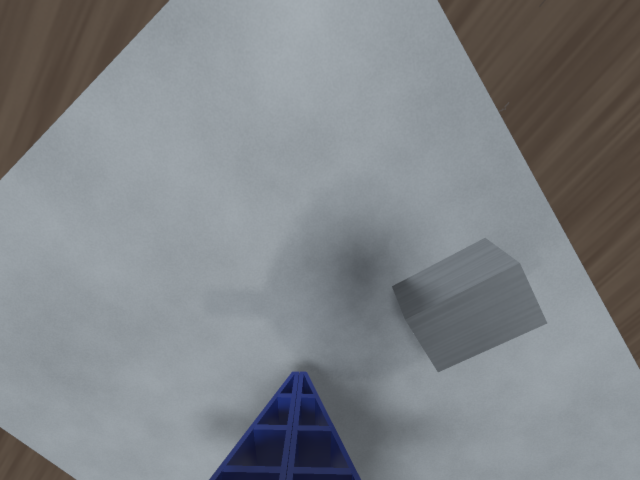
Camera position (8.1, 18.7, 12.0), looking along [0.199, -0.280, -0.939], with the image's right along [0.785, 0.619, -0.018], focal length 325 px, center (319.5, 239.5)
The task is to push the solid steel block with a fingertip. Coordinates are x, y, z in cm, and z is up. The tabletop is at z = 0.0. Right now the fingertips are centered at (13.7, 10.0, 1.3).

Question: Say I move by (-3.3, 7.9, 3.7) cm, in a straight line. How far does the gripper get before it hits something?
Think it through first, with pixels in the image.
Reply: Path of the gripper's tip: (299, 382) to (380, 218)
Height above the table: 1.3 cm to 5.0 cm
Nothing is in the way.
Answer: All the way

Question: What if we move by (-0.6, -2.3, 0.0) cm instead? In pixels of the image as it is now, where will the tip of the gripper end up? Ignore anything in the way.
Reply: (257, 408)

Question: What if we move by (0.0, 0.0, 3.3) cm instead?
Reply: (291, 459)
